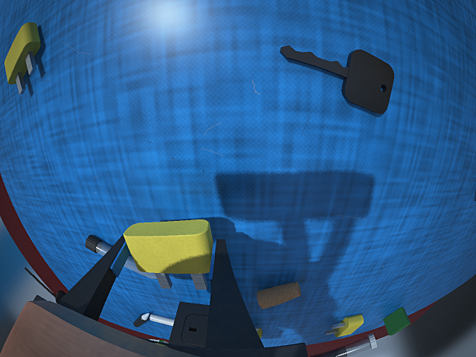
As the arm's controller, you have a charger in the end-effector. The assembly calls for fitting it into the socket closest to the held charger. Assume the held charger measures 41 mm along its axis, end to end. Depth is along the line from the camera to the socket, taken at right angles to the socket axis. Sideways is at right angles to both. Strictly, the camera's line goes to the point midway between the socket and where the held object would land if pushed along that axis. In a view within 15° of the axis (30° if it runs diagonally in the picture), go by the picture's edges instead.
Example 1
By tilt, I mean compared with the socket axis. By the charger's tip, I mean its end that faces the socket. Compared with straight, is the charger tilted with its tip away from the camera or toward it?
It's tilted with its tip toward the camera.
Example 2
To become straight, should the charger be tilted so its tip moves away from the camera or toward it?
It should be tilted so its tip moves away from the camera.
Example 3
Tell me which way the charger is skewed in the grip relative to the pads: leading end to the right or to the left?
Right
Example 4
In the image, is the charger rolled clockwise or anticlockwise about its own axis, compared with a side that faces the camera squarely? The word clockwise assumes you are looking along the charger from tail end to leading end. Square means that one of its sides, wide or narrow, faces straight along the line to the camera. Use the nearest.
Clockwise
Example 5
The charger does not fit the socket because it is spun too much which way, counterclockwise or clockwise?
counterclockwise
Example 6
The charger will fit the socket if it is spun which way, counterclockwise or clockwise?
clockwise
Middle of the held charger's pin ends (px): [184, 287]
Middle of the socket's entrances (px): [204, 330]
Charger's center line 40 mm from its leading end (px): [164, 230]
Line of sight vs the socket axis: 22 deg
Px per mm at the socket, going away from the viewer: 1.0
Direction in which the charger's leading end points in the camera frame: [0.11, 0.96, 0.27]
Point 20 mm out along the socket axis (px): [201, 322]
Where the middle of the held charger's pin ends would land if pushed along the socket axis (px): [203, 330]
